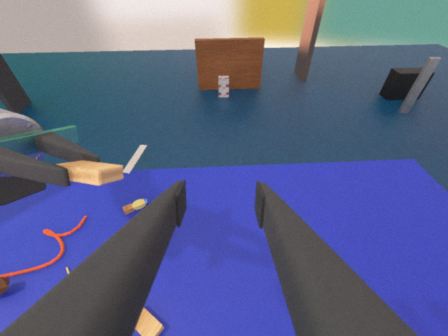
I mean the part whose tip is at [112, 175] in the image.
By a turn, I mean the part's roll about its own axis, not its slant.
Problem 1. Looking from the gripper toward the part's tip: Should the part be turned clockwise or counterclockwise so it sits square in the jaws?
clockwise

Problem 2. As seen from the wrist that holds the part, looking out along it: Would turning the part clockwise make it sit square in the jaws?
yes

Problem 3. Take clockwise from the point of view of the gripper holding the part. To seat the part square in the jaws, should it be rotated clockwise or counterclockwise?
clockwise

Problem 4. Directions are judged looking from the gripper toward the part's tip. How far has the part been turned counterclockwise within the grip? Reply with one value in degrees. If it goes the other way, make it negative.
11
